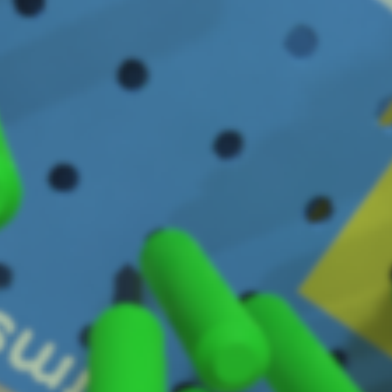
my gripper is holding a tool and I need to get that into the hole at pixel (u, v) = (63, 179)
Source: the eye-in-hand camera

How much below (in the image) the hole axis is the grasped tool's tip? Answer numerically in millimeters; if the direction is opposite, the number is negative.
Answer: 7
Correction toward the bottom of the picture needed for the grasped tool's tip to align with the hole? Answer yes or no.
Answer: No
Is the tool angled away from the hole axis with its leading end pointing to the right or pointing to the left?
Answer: Right
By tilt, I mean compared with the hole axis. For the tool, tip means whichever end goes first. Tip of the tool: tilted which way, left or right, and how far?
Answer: 9° to the right
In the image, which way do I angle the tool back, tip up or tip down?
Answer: Tip down
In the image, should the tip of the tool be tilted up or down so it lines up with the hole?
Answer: down
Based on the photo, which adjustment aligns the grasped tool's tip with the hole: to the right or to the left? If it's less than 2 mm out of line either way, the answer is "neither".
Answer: Left
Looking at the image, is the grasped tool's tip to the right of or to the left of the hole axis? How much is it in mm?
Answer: Right, 6 mm
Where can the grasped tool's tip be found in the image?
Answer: (127, 264)
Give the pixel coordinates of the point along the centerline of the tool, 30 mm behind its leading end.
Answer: (126, 361)
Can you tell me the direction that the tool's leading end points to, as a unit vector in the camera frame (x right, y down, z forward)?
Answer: [-0.02, -0.53, 0.85]
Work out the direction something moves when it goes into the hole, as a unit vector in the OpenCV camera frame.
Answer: [-0.17, -0.43, 0.89]
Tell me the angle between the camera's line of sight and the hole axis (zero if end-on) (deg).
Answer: 14°
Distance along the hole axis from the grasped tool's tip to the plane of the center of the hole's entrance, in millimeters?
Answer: Can't tell exactly from nearly end-on: about 10 to 32 mm. A side view would settle it.
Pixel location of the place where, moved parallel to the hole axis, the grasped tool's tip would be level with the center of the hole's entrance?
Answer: (106, 224)
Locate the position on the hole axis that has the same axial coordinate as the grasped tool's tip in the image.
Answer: (80, 215)
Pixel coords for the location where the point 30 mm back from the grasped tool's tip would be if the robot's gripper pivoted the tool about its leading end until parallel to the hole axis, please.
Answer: (165, 334)
